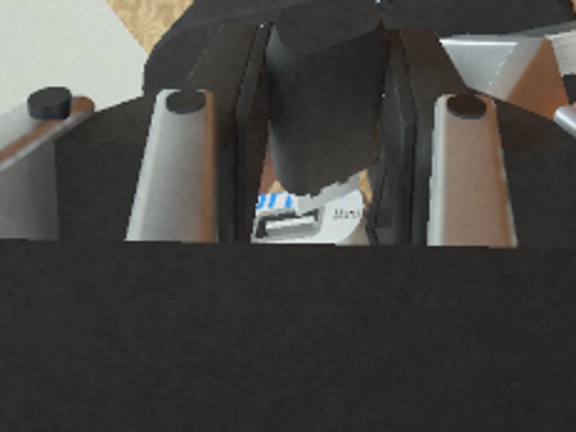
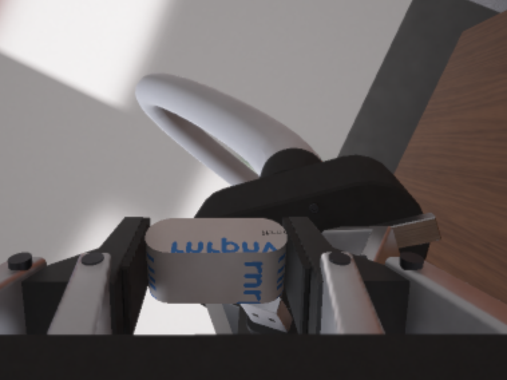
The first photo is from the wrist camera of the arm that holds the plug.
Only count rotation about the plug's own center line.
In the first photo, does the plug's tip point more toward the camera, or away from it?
away
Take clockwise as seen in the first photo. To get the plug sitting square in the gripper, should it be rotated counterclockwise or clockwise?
clockwise
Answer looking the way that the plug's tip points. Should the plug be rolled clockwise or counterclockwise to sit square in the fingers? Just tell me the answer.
clockwise
